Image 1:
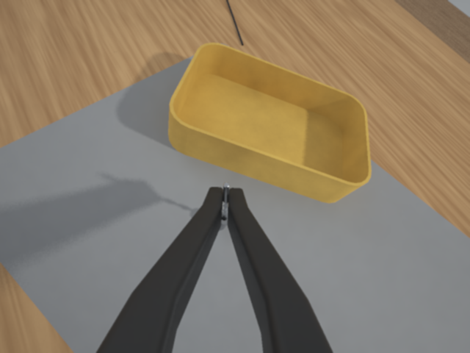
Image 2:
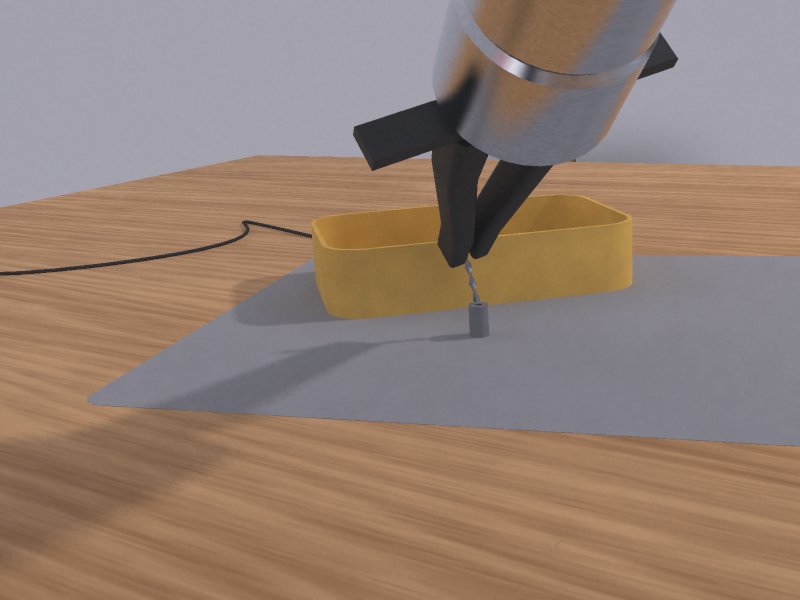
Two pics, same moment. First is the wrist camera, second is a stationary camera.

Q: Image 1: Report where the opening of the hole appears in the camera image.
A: (224, 218)
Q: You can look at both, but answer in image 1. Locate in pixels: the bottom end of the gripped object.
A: (224, 215)
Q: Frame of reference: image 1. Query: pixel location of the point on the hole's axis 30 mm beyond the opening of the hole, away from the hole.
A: (235, 202)
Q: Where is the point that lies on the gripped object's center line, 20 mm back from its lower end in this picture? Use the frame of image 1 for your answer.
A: (225, 204)
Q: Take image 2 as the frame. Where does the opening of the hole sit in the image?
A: (478, 304)
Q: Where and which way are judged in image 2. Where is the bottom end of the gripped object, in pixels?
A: (476, 301)
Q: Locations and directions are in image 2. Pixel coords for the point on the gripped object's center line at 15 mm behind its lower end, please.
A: (469, 271)
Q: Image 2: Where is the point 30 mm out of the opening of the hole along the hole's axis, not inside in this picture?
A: (475, 242)
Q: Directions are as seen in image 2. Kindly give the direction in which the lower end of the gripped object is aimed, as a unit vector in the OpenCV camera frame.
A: [0.25, 0.91, 0.34]
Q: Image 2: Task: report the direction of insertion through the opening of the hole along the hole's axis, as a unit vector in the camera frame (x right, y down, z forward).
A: [0.06, 0.96, 0.28]
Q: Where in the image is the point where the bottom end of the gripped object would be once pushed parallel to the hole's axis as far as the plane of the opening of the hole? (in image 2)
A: (476, 303)
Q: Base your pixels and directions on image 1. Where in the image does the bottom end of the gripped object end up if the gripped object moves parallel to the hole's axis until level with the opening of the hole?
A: (224, 216)
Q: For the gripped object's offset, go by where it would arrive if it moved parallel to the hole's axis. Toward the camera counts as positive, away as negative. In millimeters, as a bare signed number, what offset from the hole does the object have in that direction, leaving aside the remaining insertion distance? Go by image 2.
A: -1.3
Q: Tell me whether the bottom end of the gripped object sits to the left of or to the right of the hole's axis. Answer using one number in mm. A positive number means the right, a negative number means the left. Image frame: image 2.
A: -0.6
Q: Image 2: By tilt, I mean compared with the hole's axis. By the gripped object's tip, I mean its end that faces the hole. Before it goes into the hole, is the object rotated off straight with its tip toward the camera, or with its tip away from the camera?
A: It's rotated with its tip away from the camera.
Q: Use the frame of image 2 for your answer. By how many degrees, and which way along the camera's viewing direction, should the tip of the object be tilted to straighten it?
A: 5° toward the camera
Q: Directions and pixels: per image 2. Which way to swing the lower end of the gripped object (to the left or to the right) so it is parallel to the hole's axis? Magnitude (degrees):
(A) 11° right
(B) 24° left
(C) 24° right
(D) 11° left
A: D
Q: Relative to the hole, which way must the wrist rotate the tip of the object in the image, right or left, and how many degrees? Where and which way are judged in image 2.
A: Left, 11 degrees
